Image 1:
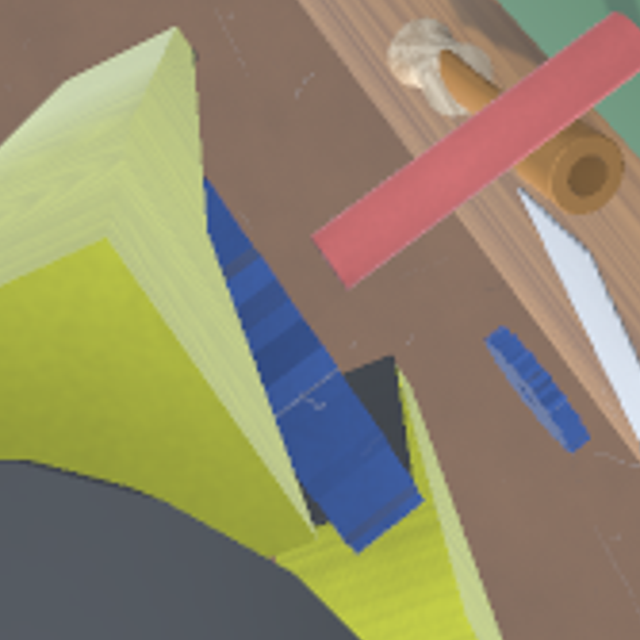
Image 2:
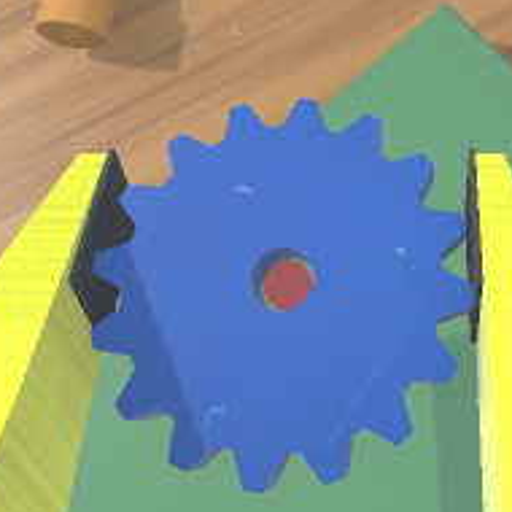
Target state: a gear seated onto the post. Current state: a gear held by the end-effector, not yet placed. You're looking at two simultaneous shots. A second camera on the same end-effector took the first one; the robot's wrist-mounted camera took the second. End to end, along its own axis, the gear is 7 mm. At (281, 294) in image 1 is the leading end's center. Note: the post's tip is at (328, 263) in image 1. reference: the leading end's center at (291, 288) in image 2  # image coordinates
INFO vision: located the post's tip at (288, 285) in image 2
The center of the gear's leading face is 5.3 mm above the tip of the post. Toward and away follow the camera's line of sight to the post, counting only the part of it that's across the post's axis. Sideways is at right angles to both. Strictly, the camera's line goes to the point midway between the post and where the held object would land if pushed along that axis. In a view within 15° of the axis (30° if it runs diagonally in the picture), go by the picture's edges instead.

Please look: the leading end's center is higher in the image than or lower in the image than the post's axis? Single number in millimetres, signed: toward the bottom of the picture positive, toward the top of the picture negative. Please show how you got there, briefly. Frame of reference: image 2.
Leading end at (291, 288), post at (288, 285)
Gap along the axis ≈ 5.3 mm
Pushed straight on, it lands at (297, 295)
Its miss has a component of 10.5 px toward the bottom of the picture
Scale that way ≈ 8.67 px/mm
Offset = 10.5 / 8.67 = 1.2 mm
Answer: 1.2
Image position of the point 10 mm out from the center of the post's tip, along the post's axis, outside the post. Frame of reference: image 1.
(242, 327)
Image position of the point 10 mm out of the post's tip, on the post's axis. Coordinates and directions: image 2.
(275, 270)
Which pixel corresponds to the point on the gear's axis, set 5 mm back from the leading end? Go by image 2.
(285, 281)
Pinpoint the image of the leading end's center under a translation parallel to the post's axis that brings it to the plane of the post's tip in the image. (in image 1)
(327, 259)
